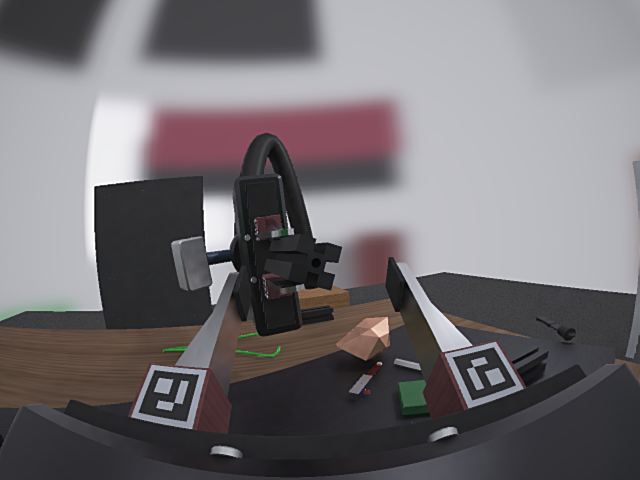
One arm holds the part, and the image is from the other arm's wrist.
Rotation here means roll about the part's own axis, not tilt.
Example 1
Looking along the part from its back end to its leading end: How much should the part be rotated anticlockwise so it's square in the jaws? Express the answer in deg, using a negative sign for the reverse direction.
-24.7
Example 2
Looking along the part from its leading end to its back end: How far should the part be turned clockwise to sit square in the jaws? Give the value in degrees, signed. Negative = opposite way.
-24.7
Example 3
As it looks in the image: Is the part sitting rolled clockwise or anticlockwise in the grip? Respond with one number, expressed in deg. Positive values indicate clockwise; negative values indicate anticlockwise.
24.7
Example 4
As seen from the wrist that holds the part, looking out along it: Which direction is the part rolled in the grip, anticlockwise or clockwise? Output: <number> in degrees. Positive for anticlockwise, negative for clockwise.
24.7
